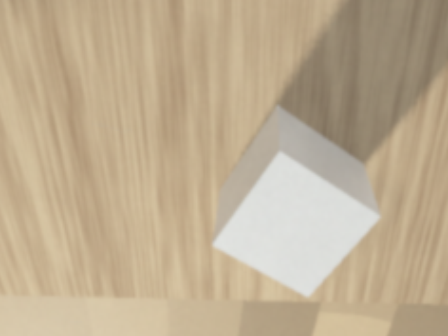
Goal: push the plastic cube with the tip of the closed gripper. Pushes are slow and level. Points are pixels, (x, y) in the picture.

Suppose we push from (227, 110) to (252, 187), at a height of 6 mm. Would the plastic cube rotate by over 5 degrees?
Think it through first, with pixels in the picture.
In the picture, it goes mostly down.
The center of mass is at (292, 202). Projected to the push's height, it's at (291, 184).
The push's line passes left of the center of mass.
Pushing down, left of the center of mass, turns it counterclockwise.
Answer: Yes
